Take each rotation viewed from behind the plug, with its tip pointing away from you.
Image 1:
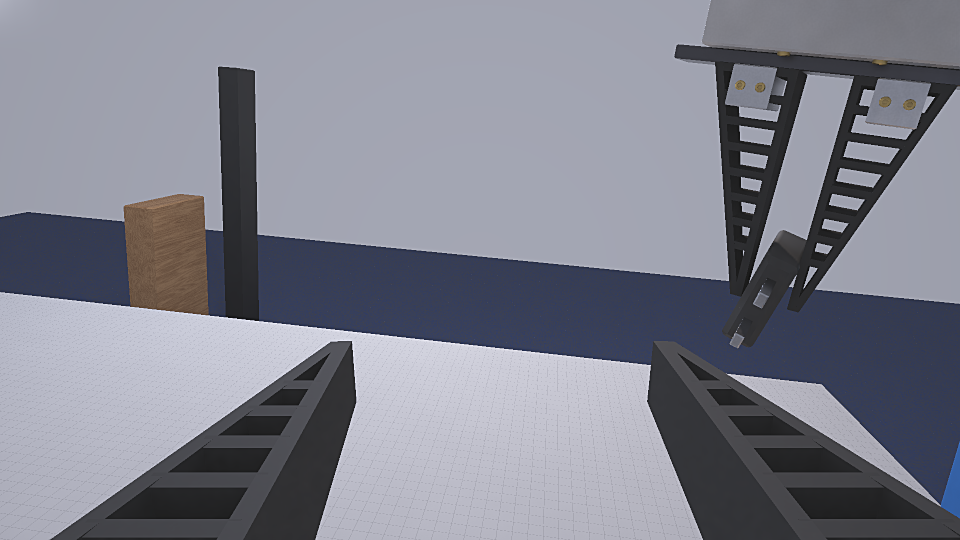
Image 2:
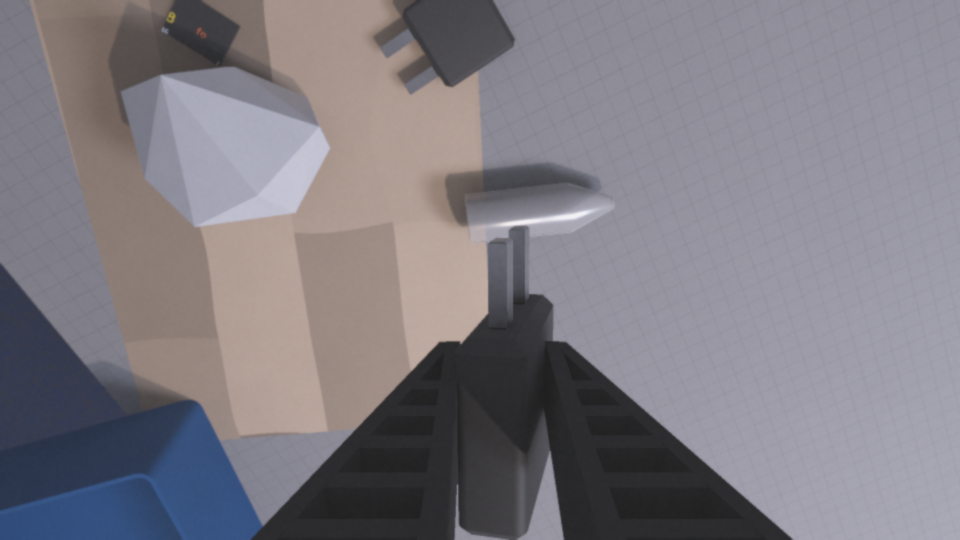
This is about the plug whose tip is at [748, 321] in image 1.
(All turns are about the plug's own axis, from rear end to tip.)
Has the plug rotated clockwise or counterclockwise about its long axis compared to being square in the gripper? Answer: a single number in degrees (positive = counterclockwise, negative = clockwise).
14
